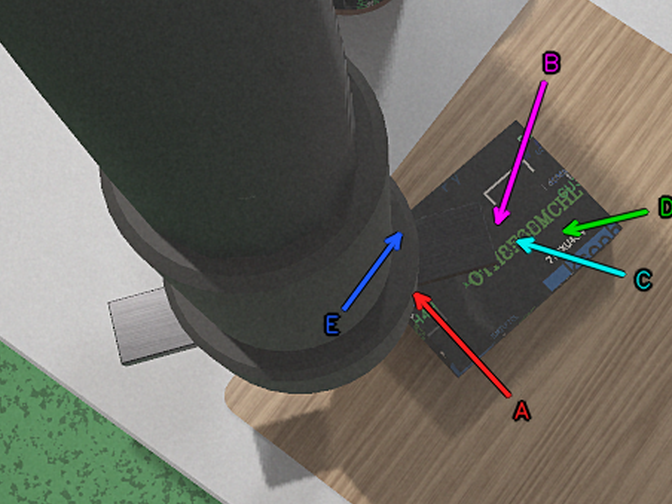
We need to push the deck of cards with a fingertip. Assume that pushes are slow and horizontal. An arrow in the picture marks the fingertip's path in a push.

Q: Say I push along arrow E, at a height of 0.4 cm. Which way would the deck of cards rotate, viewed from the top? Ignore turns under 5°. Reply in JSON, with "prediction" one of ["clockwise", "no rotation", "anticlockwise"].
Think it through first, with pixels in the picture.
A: The push goes from (344, 308) to (399, 235).
In the picture, it goes mostly up.
The center of mass is at (487, 248). Projected to the push's height, it's at (485, 252).
The push's line passes left of the center of mass.
Pushing up, left of the center of mass, turns it clockwise.
Answer: {"prediction": "clockwise"}
